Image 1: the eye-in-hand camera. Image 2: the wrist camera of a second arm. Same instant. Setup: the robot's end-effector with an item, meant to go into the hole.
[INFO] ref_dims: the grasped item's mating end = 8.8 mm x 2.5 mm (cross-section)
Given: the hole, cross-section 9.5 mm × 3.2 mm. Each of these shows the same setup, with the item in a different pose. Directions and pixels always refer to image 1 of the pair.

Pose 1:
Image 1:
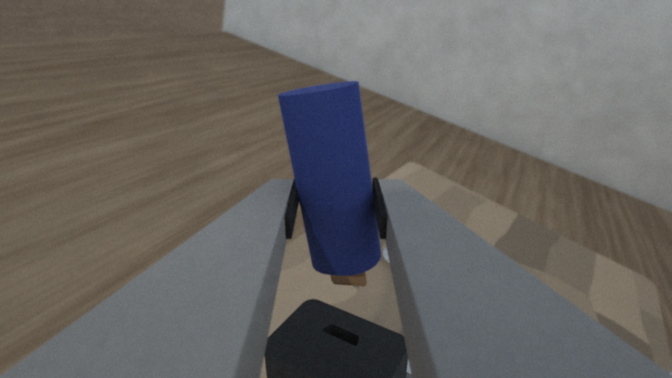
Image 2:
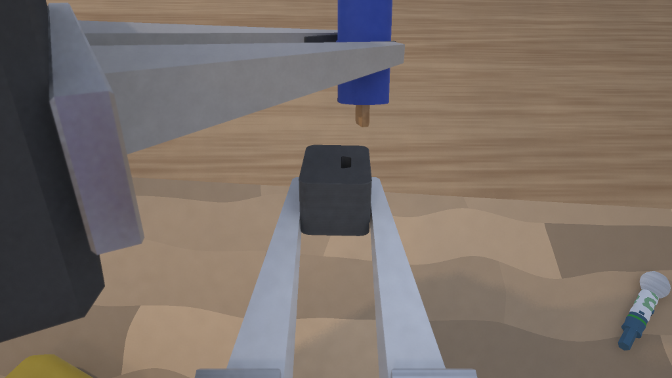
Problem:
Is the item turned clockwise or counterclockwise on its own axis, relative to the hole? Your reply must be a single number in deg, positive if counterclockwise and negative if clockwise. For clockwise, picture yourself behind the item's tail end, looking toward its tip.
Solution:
12

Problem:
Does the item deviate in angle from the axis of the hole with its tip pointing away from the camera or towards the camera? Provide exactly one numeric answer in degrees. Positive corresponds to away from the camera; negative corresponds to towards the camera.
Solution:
-4

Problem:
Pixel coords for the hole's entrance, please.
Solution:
x=342, y=334

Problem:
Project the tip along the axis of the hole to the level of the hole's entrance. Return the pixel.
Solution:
x=349, y=321

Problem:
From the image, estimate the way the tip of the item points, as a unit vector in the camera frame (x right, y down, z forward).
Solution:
[0.16, 0.93, 0.33]

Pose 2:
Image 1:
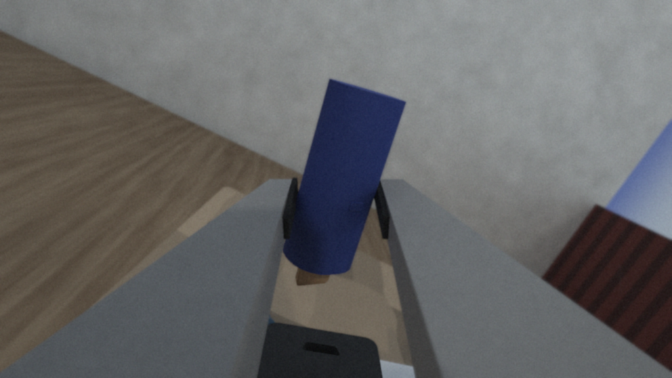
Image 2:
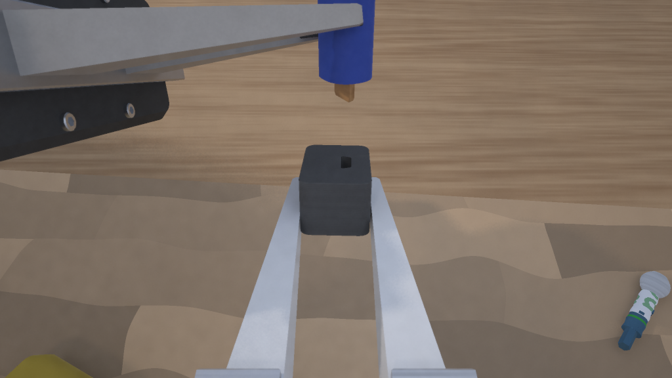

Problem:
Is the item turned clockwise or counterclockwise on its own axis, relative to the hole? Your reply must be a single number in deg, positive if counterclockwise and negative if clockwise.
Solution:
32

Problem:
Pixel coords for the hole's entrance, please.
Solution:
x=321, y=348

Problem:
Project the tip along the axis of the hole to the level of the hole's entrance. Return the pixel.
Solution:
x=295, y=346

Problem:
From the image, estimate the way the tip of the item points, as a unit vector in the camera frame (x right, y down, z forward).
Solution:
[-0.28, 0.92, 0.29]

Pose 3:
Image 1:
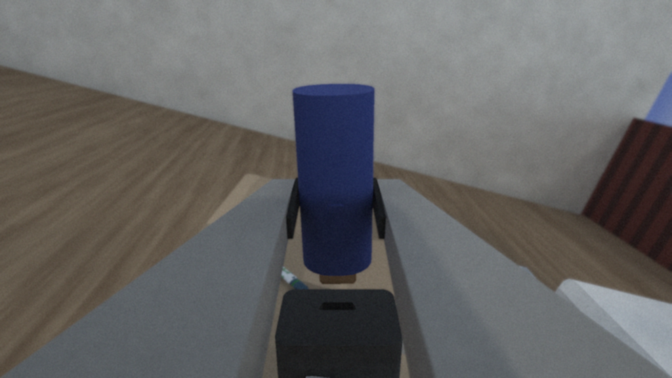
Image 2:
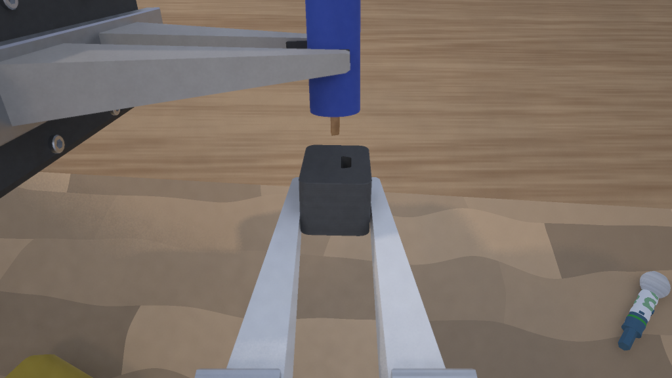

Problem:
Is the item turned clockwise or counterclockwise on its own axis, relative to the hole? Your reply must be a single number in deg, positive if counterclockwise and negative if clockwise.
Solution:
0

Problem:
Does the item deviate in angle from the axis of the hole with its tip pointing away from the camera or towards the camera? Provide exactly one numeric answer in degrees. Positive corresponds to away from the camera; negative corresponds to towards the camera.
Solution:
2

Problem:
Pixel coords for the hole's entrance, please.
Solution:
x=337, y=305

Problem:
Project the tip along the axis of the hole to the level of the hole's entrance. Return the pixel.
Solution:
x=337, y=314

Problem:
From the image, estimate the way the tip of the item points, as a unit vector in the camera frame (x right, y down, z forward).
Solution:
[0.02, 0.92, 0.39]
